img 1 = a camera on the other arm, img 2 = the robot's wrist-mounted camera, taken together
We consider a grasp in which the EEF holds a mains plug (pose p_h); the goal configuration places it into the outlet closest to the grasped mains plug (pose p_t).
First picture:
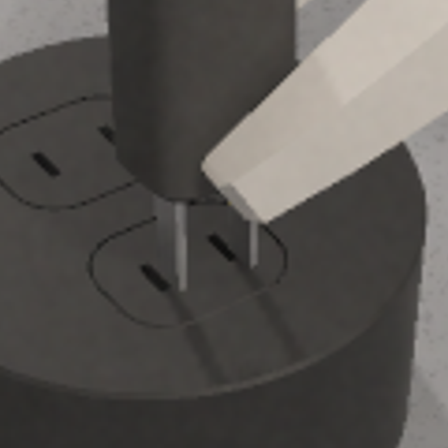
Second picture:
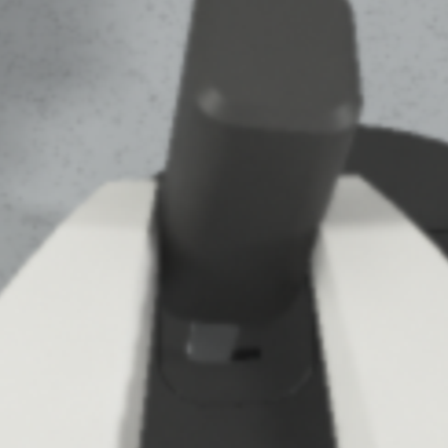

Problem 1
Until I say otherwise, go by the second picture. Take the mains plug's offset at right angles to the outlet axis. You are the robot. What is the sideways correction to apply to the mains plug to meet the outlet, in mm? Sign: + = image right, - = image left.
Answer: +4.2 mm

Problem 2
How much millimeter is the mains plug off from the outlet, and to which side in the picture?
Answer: 4.2 mm to the left

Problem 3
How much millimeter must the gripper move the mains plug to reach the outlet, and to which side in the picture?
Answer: 4.2 mm to the right

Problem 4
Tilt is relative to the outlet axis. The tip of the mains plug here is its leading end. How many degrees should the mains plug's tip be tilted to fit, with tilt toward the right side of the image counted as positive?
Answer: 9°

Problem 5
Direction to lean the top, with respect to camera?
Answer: Away from the camera.

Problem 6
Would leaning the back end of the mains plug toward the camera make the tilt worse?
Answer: Yes

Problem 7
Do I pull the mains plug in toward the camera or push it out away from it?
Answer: Push it out away from the camera, 1.0 mm.
